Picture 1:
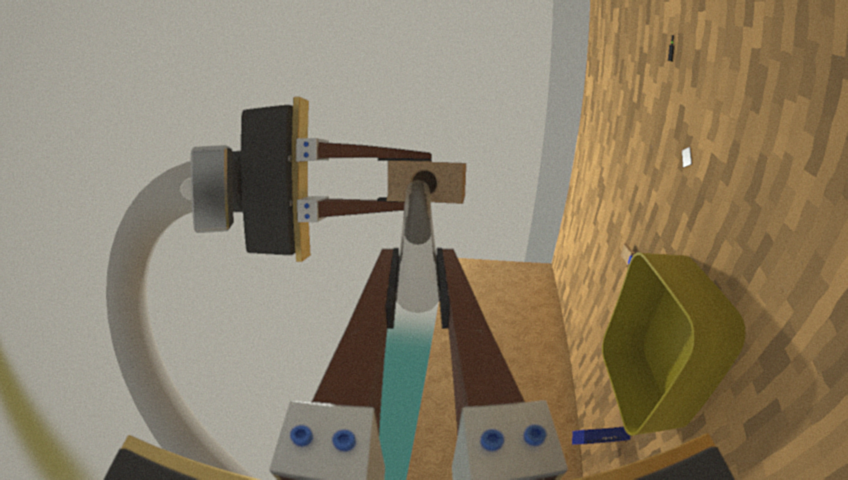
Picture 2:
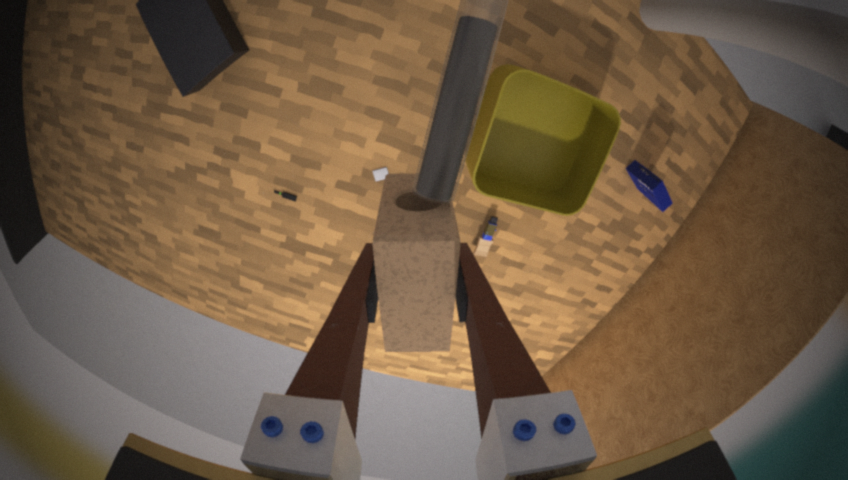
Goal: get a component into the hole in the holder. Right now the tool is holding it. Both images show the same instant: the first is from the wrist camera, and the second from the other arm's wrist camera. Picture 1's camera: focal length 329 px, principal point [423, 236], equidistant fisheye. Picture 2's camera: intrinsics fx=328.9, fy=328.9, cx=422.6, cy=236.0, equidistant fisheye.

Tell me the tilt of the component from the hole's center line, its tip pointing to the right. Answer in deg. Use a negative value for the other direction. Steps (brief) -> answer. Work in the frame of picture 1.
Tip at [417, 191]
50 mm back along its center line: [417, 220]
If it were straight, that would be at [401, 198]
The difference has a component of 15.2 px to the right
At about 1.88 px/mm, that's 15.2 / 1.88 = 8.1 mm
Its back end leans asin(8.1 / 50) = 9° that way, so its tip points to the left
=> -9
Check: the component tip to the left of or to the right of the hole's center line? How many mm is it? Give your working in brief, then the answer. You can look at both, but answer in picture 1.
Tip at [417, 191], hole at [424, 182]
Gap along the axis ≈ 3.0 mm
Pushed straight in, it lands at [418, 190]
Its miss has a component of 5.7 px to the left
Scale that way ≈ 1.47 px/mm
Offset = 5.7 / 1.47 = 3.9 mm
=> 3.9 mm left
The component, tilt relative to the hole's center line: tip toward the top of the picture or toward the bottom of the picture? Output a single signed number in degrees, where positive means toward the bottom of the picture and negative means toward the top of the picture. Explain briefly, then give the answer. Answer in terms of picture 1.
Tip at [417, 191]
50 mm back along its center line: [417, 220]
If it were straight, that would be at [401, 198]
The difference has a component of 22.5 px toward the bottom of the picture
At about 1.9 px/mm, that's 22.5 / 1.9 = 11.8 mm
Its back end leans asin(11.8 / 50) = 14° that way, so its tip points toward the top of the picture
=> -14
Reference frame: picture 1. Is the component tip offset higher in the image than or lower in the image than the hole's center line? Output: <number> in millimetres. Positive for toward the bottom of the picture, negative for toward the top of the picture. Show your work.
Tip at [417, 191], hole at [424, 182]
Gap along the axis ≈ 3.0 mm
Pushed straight in, it lands at [418, 190]
Its miss has a component of 7.8 px toward the bottom of the picture
Scale that way ≈ 1.48 px/mm
Offset = 7.8 / 1.48 = 5.3 mm
=> 5.3
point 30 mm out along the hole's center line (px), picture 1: [416, 185]
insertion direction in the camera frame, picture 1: [0.15, -0.21, 0.97]
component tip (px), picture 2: [432, 196]
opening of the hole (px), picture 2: [417, 198]
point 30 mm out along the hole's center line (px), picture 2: [417, 120]
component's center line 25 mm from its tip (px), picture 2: [450, 129]
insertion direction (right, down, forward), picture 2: [-0.01, 0.83, 0.56]
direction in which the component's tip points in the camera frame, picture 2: [-0.24, 0.89, 0.39]
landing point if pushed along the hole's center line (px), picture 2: [432, 203]
